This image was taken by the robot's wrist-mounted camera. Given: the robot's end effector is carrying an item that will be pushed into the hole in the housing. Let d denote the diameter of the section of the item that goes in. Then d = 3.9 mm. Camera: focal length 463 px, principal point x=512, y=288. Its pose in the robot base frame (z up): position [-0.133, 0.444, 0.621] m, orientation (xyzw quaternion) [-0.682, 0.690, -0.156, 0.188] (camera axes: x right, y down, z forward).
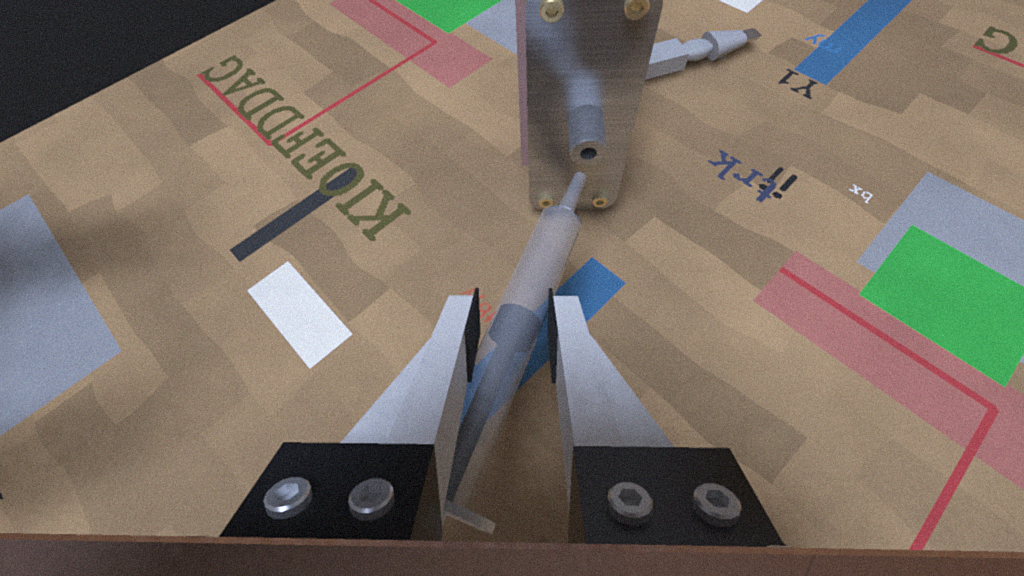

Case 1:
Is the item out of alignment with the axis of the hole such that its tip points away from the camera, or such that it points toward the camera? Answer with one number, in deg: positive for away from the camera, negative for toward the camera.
+7
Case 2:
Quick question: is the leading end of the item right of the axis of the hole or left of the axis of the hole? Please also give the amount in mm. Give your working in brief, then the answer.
Tip at x=580, y=176, hole at x=588, y=153
Gap along the axis ≈ 5.7 mm
Pushed straight in, it lands at x=579, y=159
Its miss has a component of 9.7 px left
Scale that way ≈ 4.02 px/mm
Offset = 9.7 / 4.02 = 2.4 mm
=> left, 2.4 mm
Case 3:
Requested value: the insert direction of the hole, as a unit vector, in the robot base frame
[1.00, -0.02, 0.00]
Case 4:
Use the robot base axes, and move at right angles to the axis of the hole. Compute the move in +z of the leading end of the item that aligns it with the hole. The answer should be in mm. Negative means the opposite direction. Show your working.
Move right ≈ 2.4 mm, along [-0.02, -0.99, 0.14]
Move away from the camera ≈ -1.8 mm, along [0.00, -0.14, -0.99]
z: 2.4 × 0.14 + -1.8 × -0.99 = 2.1 mm
=> +2.1
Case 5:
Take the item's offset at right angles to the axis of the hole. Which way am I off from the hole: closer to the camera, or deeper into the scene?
Deeper into the scene.
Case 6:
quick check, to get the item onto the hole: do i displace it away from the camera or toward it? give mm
toward the camera, 1.8 mm
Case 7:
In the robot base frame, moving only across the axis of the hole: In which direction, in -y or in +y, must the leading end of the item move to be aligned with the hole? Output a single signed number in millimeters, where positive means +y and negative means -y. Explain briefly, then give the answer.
Move right ≈ 2.4 mm, along [-0.02, -0.99, 0.14]
Move away from the camera ≈ -1.8 mm, along [0.00, -0.14, -0.99]
y: 2.4 × -0.99 + -1.8 × -0.14 = -2.1 mm
=> -2.1
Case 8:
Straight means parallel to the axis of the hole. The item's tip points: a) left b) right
b
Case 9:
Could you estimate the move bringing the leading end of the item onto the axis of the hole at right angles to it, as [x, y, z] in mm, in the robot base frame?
[0.0, -2.1, 2.1]
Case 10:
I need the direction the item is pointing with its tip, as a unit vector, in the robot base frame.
[0.93, -0.36, -0.07]
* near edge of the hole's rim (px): x=588, y=147
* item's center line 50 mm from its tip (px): x=505, y=349
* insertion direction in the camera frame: [0.02, -0.88, 0.47]
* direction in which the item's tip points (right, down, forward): [0.37, -0.79, 0.48]
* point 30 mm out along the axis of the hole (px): x=596, y=255
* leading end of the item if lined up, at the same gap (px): x=589, y=170
